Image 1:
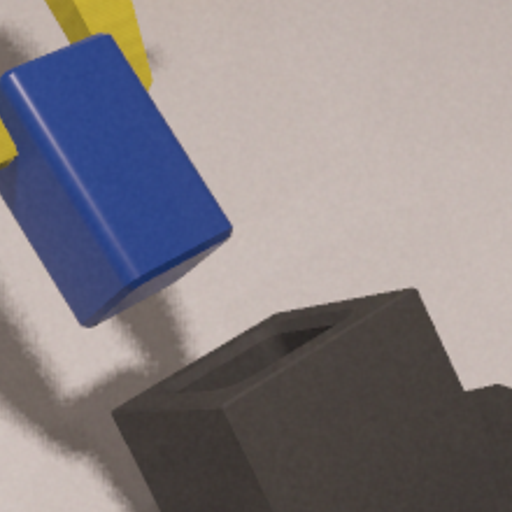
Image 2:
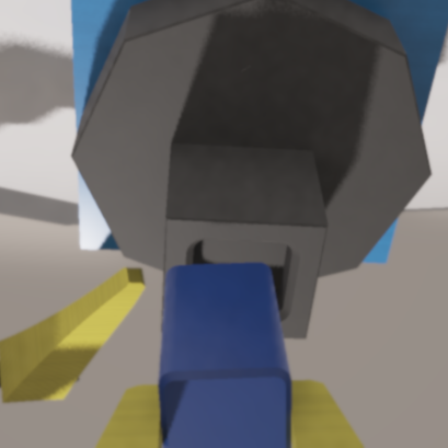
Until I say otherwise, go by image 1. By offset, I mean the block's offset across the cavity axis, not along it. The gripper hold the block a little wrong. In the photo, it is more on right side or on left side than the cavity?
Left side

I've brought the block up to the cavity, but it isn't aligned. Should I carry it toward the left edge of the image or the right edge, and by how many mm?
The right edge, 7.3 mm

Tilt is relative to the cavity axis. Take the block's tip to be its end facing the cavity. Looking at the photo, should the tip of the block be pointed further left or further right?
It should be pointed further left.

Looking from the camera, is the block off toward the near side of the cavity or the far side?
Far side

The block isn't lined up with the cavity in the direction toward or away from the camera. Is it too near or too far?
Too far

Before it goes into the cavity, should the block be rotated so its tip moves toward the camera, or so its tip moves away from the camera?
It should be rotated so its tip moves away from the camera.

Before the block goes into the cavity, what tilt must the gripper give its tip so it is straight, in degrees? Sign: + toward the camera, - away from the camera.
-11°
